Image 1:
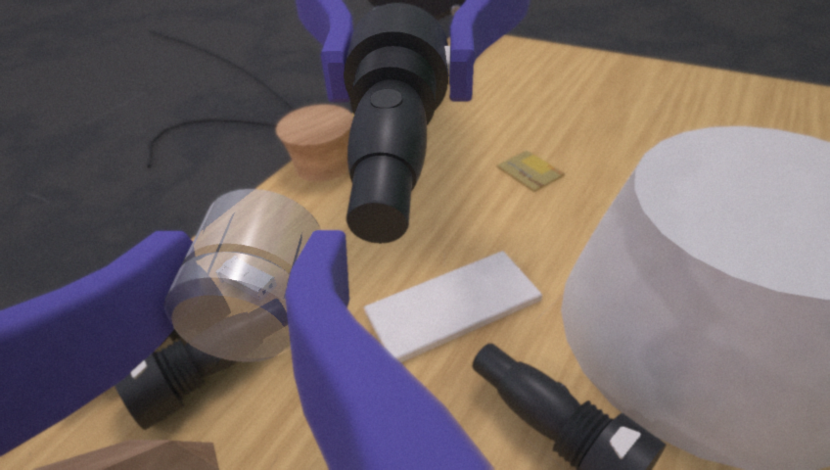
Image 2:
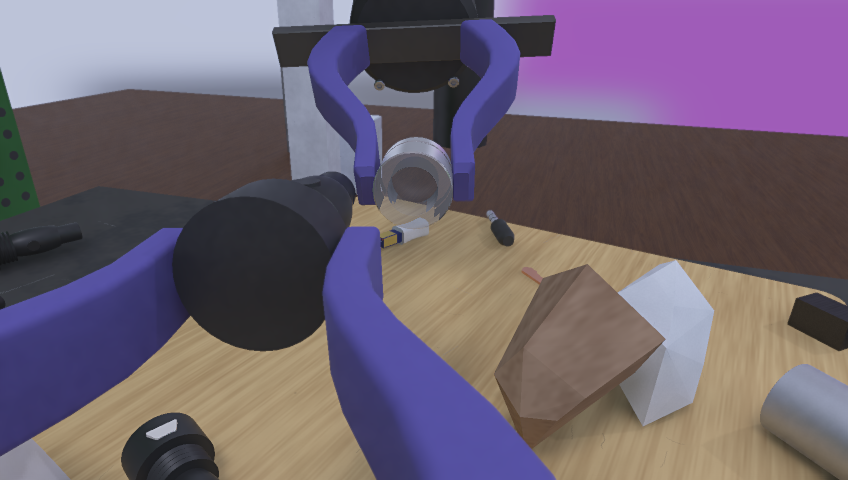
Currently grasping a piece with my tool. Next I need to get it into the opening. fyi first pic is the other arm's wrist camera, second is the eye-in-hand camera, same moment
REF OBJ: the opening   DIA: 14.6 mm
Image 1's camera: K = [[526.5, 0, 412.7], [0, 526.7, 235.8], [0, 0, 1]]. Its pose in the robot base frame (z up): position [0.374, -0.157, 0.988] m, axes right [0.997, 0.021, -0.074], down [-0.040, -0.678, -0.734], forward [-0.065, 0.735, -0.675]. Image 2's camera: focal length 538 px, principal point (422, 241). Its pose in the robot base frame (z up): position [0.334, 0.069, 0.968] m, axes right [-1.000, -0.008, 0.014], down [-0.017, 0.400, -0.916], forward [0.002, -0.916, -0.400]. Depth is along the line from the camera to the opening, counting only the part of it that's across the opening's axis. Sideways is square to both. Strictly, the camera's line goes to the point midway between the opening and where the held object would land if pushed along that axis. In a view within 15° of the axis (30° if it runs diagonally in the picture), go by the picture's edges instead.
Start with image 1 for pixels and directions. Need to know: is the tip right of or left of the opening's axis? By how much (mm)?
Right, 21.1 mm
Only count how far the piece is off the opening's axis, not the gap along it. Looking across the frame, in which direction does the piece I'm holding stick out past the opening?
To the right.
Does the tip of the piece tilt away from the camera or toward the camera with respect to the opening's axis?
Away
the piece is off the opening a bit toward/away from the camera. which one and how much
toward, 7.7 mm
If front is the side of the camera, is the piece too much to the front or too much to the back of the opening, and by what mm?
Too much to the front, 7.7 mm.
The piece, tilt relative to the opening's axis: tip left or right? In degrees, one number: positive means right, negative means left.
1
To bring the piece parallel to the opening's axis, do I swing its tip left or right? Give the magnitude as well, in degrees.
Left, 1°
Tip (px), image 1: (377, 224)
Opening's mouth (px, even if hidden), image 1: (266, 232)
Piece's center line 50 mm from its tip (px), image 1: (395, 84)
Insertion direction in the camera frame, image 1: [-0.05, 0.71, -0.71]
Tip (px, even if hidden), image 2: (333, 193)
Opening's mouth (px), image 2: (412, 191)
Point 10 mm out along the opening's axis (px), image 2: (410, 202)
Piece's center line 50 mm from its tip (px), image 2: (282, 247)
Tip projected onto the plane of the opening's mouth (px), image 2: (335, 191)
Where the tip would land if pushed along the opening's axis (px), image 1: (376, 231)
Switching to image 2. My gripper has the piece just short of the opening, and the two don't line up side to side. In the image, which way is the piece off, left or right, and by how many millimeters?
Left, 20.3 mm
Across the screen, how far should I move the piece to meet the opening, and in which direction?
20.3 mm to the right
